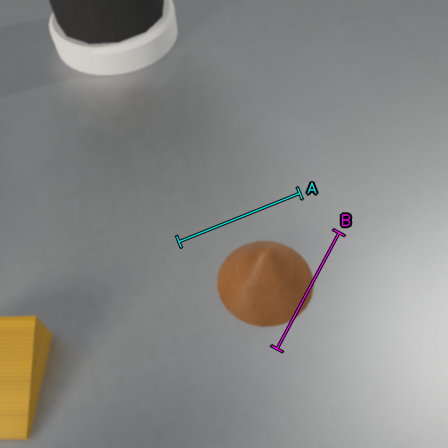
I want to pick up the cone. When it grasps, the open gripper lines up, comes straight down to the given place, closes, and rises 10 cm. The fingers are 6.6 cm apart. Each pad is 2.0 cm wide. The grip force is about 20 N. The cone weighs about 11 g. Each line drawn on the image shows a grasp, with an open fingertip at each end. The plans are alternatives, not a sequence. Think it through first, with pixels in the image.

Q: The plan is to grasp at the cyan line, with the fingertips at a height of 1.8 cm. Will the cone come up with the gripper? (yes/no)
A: Open fingertips: (178, 241) and (299, 193)
Way in: clear.
Between the pads: nothing. They close 0.9 cm to the side of it.
Answer: no

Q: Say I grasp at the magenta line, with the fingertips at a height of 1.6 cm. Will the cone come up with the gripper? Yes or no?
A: Open fingertips: (277, 348) and (339, 232)
Way in: clear.
Between the pads: nothing. They close 0.1 cm to the side of it.
Answer: No
